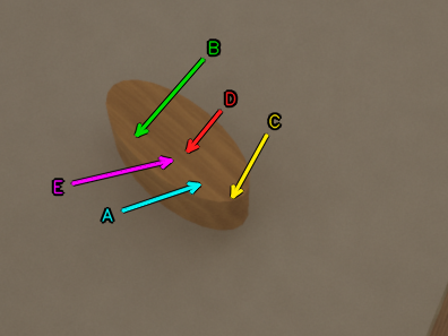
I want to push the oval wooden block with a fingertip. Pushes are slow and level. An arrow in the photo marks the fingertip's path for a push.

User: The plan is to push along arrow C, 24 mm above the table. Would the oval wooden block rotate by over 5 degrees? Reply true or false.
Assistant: true

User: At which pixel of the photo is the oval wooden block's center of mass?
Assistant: (177, 153)

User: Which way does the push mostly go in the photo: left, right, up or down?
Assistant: down

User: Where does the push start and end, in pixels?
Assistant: From (266, 135) to (232, 196)
